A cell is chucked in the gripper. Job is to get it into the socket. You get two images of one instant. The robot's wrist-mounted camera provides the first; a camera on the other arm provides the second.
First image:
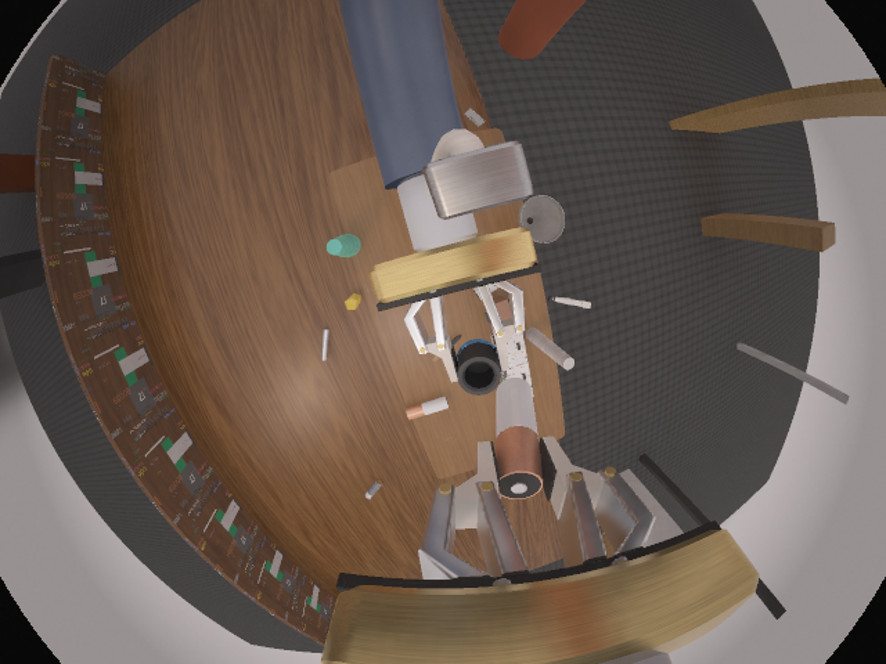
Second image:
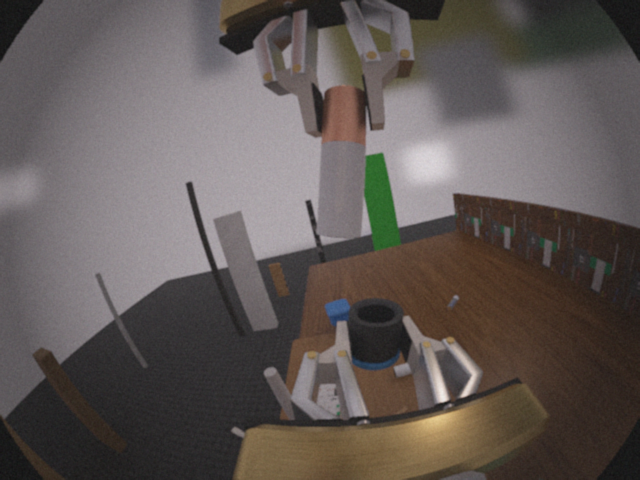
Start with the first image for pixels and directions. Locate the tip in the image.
[513, 391]

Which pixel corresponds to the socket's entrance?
[479, 376]

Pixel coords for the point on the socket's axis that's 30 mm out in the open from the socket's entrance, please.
[480, 397]

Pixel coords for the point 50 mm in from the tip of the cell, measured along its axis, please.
[517, 453]

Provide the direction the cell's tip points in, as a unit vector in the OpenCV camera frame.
[0.14, -0.43, 0.89]

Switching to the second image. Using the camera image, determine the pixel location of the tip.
[338, 235]

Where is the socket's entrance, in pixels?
[376, 310]

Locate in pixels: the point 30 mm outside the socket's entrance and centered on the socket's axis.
[378, 263]

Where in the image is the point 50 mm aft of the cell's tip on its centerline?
[344, 130]

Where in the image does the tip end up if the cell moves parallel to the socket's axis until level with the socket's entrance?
[340, 324]

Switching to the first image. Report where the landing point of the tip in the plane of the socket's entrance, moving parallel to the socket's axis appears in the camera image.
[504, 357]

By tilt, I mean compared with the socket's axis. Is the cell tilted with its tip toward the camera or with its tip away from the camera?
It's tilted 4° with its tip toward the camera.

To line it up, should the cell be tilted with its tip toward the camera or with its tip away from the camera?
Tilt it 4° with its tip away from the camera.

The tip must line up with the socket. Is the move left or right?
Left

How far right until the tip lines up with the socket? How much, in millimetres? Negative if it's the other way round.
-21

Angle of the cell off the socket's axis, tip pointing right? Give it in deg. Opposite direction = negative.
6

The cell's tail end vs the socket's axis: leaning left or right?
Left

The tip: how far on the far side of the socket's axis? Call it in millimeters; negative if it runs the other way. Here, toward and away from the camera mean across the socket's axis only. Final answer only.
-12
